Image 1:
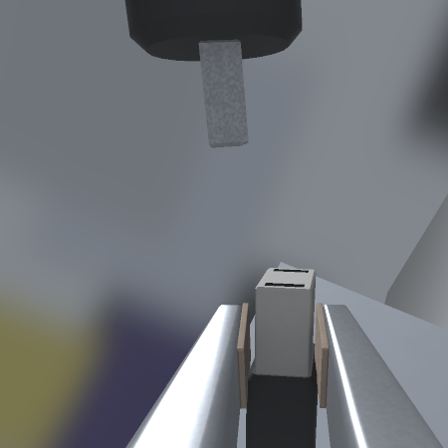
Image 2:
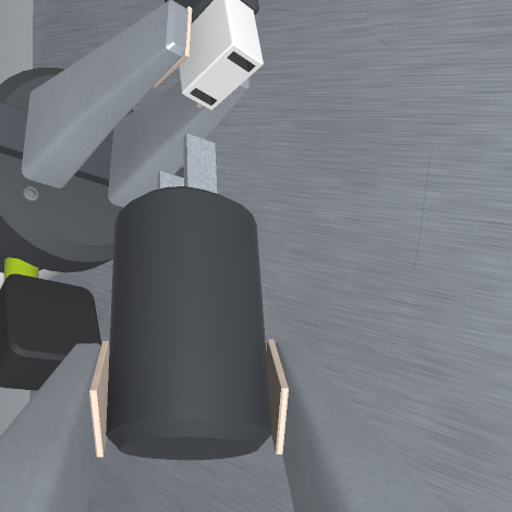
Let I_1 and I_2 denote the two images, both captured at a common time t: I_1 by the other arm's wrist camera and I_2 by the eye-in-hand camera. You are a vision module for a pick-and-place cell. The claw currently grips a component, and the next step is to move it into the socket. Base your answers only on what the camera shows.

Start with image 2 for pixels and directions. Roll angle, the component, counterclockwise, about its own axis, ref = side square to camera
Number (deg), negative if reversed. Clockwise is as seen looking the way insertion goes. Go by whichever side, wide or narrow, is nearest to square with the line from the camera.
-27
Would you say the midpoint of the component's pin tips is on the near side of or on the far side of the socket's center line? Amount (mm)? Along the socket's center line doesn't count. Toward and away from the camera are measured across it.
Near side, 5 mm
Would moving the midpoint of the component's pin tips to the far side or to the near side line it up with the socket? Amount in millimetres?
Far side, 5 mm
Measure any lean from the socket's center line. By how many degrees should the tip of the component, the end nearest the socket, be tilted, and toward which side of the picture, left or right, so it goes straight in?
5° to the left
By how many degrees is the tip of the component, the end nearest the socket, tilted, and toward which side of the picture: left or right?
5° to the right
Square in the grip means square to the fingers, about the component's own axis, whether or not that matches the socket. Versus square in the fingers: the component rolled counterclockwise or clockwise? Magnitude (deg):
Clockwise, 27 degrees
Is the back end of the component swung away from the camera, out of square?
No
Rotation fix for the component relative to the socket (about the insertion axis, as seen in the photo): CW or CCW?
CW
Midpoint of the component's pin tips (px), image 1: x=227, y=146
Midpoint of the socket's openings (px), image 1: x=288, y=277
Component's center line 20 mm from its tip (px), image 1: x=216, y=16
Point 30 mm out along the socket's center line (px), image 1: x=292, y=110
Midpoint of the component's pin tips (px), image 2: x=185, y=158
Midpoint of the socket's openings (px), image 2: x=221, y=80
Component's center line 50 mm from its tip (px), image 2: x=188, y=390
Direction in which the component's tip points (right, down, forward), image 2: [-0.02, -0.92, 0.38]
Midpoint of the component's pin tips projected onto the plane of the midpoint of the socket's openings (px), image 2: x=174, y=70
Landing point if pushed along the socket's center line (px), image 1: x=228, y=279
